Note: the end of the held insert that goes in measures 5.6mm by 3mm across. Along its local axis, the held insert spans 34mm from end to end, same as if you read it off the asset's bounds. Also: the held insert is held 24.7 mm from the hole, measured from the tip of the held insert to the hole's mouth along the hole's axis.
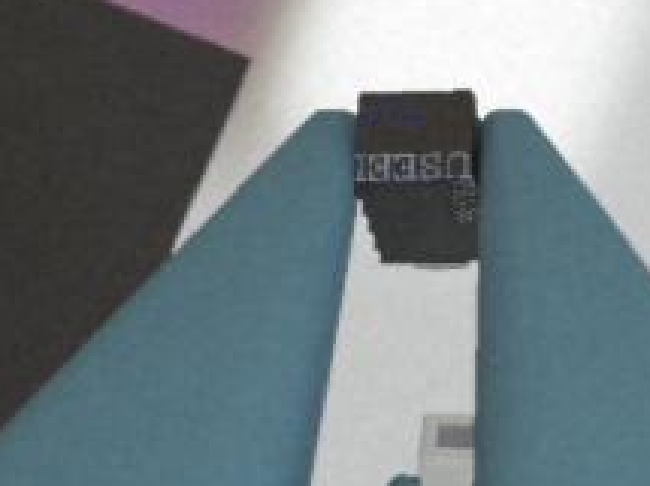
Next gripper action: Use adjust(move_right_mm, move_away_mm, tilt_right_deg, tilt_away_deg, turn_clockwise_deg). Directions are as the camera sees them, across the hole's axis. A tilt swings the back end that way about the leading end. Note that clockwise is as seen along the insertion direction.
adjust(0.7, -3.1, 3, 26, 4)
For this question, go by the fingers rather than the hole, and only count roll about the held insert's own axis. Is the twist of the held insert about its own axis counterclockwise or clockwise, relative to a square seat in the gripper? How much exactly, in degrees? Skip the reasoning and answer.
counterclockwise, 1°
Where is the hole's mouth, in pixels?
(462, 436)
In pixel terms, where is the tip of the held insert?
(444, 263)
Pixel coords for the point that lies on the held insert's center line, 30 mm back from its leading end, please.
(418, 151)
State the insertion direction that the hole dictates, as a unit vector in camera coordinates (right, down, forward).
[0.01, 0.79, 0.61]
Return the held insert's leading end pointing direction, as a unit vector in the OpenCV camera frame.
[0.02, 0.44, 0.90]
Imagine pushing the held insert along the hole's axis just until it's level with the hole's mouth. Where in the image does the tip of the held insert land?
(454, 414)
